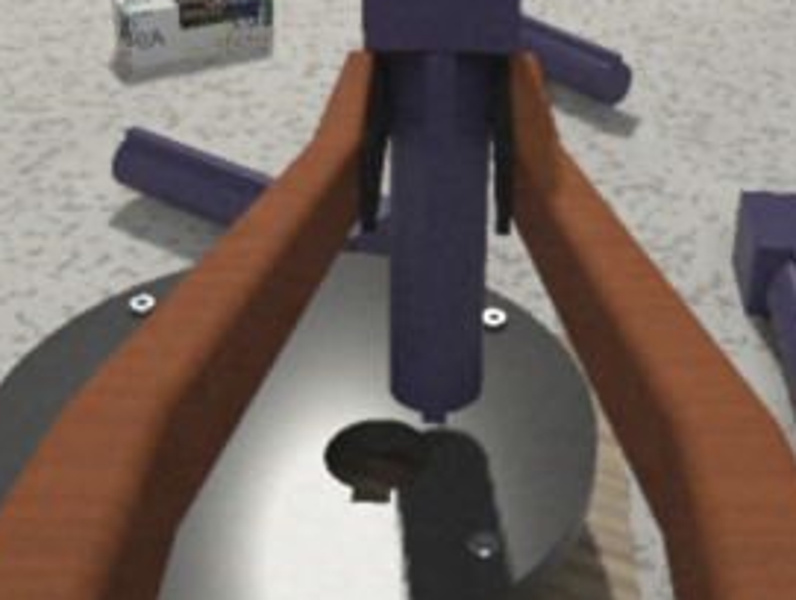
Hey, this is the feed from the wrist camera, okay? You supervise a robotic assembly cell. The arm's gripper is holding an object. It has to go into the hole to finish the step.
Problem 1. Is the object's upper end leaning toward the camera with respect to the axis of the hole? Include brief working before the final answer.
Tip at (435, 385)
50 mm back along its center line: (441, 103)
If it were straight, that would be at (439, 108)
The difference has a component of 4.6 px away from the camera
At about 2.85 px/mm, that's 4.6 / 2.85 = 1.6 mm
Its upper end leans asin(1.6 / 50) = 2° that way, so its tip points toward the camera
Answer: no
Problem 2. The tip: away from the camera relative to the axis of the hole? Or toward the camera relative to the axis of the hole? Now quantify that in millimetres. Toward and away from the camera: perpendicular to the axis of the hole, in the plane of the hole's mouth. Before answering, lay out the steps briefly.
Tip at (435, 385), hole at (377, 453)
Gap along the axis ≈ 8.4 mm
Pushed straight in, it lands at (434, 426)
Its miss has a component of 26.8 px away from the camera
Scale that way ≈ 4.08 px/mm
Offset = 26.8 / 4.08 = 6.6 mm
Answer: away, 6.6 mm
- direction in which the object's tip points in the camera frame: [-0.03, 0.92, 0.38]
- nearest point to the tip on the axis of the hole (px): (377, 411)
